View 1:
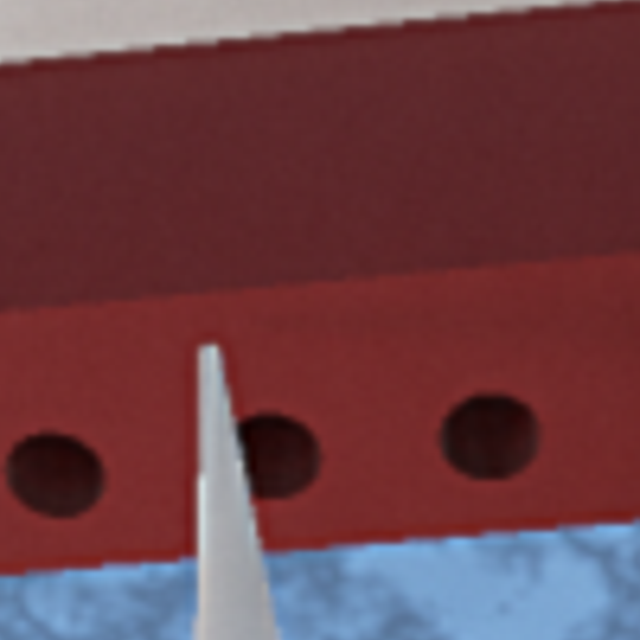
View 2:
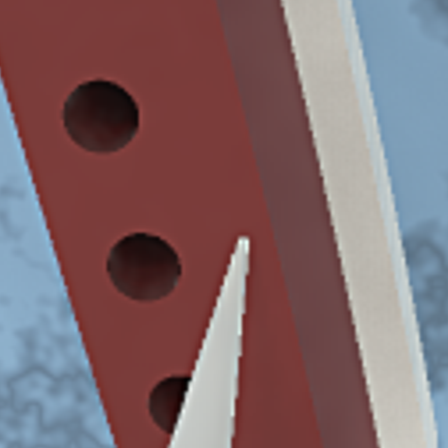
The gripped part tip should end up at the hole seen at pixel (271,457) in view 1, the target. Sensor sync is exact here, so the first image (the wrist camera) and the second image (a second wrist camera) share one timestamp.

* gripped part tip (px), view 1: [210, 351]
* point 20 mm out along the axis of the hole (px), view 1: [258, 573]
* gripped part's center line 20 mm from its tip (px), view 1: [221, 468]
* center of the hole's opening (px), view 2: [143, 267]
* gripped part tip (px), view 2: [243, 242]
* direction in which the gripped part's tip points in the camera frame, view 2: [0.13, -0.63, 0.76]
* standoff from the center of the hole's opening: 5.7 mm
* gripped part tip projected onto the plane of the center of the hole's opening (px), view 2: [247, 227]
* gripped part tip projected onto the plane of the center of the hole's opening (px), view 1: [215, 322]
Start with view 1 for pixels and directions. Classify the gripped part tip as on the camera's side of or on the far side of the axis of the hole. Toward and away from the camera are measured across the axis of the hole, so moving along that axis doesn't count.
camera's side
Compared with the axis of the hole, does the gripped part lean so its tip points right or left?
left
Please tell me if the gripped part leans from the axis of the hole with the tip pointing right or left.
left
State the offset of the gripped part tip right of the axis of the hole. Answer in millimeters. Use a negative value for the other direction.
-7.1
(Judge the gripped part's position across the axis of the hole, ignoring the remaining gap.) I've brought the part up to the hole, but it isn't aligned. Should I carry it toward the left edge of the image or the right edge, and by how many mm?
The right edge, 7.1 mm
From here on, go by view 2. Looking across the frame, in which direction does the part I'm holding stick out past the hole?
To the right.
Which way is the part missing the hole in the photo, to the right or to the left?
It's missing it to the right.
